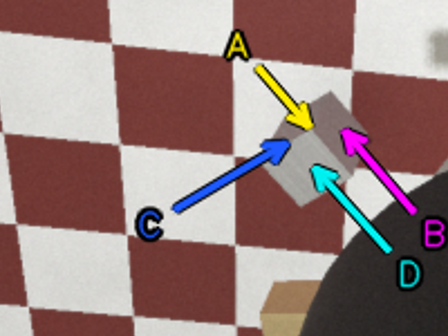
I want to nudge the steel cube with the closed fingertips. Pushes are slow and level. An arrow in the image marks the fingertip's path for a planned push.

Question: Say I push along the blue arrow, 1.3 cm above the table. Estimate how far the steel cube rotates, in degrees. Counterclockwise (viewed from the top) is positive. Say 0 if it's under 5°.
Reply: -36
